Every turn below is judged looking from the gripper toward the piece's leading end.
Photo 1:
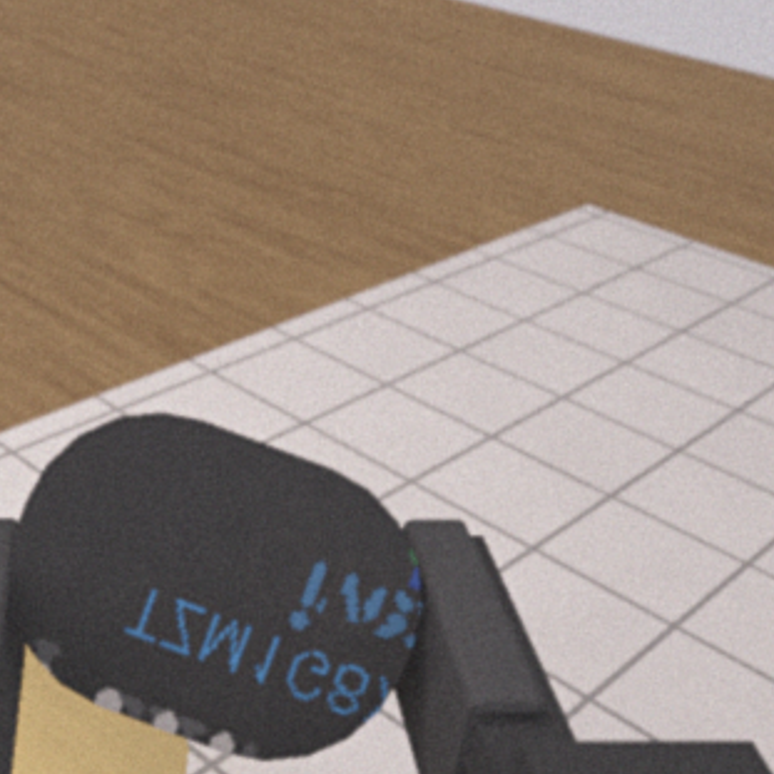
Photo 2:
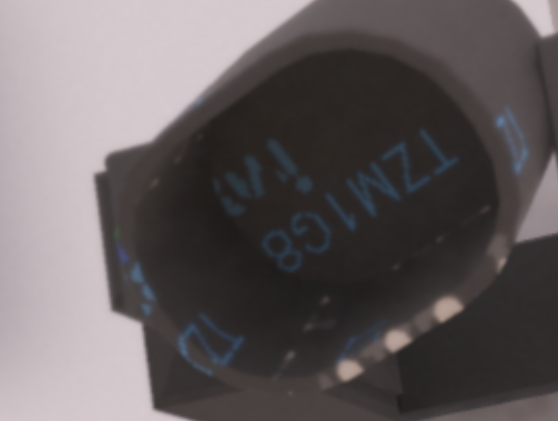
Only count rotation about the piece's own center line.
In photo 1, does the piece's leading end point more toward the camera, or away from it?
Away
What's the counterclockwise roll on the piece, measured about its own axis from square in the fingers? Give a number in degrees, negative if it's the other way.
-20
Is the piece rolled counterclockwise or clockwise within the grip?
Clockwise
